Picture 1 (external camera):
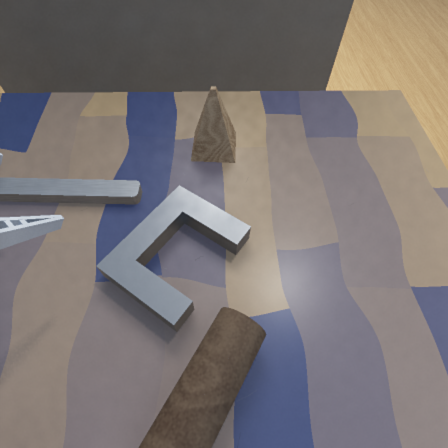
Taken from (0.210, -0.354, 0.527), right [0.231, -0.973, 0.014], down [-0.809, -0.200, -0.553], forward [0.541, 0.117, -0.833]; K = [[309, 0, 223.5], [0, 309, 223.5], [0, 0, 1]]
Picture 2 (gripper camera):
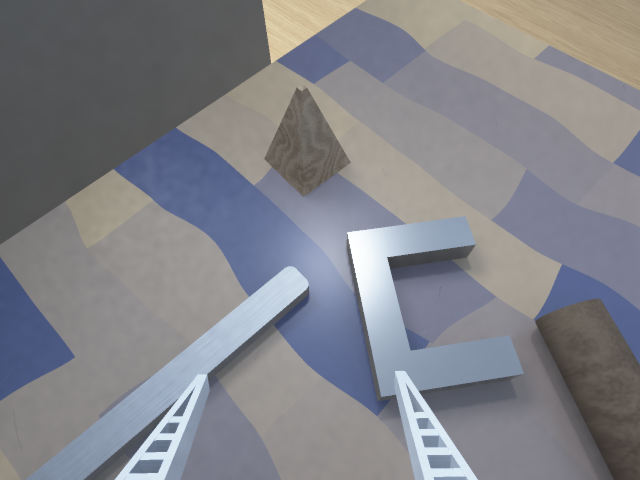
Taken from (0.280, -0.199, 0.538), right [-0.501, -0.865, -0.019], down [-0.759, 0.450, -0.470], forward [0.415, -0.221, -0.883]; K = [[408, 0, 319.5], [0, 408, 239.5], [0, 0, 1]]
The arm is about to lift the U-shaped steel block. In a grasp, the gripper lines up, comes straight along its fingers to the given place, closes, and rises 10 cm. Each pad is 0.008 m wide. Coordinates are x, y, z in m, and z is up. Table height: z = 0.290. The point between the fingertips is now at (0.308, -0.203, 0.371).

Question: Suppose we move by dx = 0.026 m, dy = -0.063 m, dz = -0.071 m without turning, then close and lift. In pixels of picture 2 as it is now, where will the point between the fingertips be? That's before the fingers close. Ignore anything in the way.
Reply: (377, 306)

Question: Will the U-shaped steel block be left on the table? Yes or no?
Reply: No

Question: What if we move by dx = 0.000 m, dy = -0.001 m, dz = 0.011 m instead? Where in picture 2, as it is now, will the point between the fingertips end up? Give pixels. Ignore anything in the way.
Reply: (302, 373)

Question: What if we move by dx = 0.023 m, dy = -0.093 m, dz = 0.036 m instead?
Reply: (476, 185)

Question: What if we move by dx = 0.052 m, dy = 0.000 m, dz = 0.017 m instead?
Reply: (237, 259)

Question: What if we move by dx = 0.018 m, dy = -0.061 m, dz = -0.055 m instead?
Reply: (387, 310)

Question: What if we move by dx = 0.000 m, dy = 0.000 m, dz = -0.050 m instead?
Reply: (307, 397)

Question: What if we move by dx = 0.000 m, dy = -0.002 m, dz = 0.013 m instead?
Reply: (303, 371)

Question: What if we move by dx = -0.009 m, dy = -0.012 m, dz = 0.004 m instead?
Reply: (339, 385)
